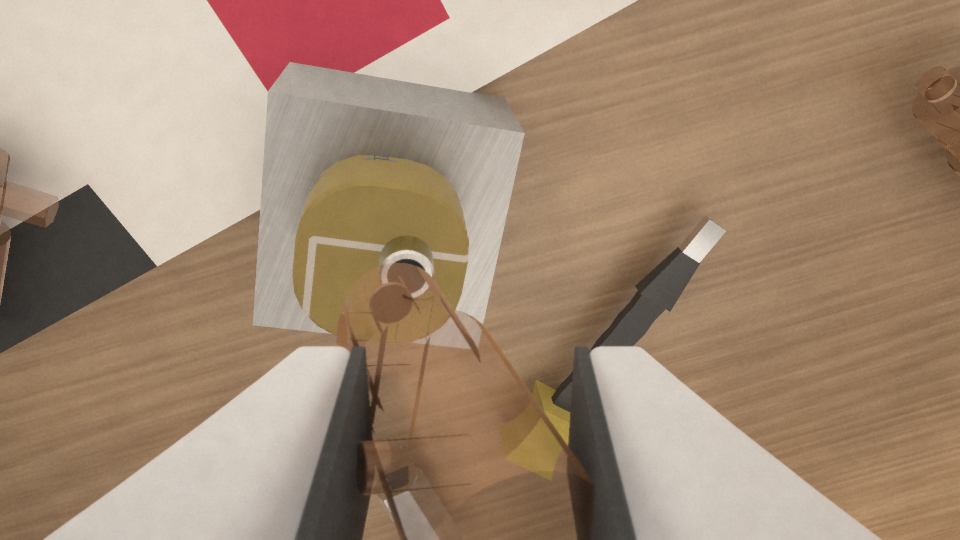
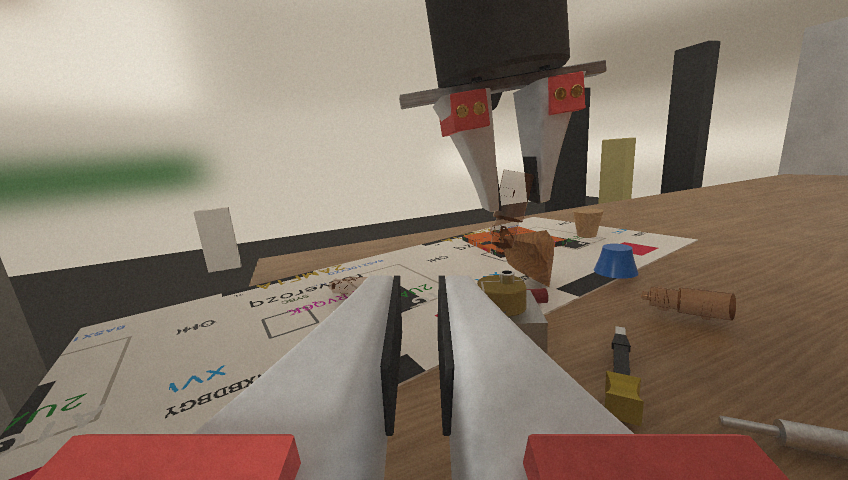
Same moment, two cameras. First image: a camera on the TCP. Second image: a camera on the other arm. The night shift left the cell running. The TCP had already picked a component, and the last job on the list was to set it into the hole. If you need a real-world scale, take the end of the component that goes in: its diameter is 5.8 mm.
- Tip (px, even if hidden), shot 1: (384, 290)
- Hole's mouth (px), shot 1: (406, 276)
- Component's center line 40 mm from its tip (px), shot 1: (484, 489)
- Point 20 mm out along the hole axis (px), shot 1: (408, 345)
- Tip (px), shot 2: (499, 252)
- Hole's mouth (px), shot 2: (507, 272)
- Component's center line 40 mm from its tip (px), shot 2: (515, 185)
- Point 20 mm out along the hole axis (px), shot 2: (506, 239)
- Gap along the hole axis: 11 mm
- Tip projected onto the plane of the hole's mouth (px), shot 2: (500, 270)
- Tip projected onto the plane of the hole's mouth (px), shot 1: (386, 256)
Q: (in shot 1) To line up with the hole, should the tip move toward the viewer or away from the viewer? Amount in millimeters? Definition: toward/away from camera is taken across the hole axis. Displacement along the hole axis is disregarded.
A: Away, 3 mm
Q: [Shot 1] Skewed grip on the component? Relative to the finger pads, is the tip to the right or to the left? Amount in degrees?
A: Left, 19.6 deg
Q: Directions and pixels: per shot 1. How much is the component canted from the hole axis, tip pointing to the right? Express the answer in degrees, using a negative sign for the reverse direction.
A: -14.0
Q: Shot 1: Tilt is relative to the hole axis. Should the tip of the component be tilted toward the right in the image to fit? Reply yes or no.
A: yes
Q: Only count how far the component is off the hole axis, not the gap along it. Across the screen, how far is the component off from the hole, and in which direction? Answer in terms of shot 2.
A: 4 mm to the left
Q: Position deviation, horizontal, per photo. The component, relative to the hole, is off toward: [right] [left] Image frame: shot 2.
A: Left
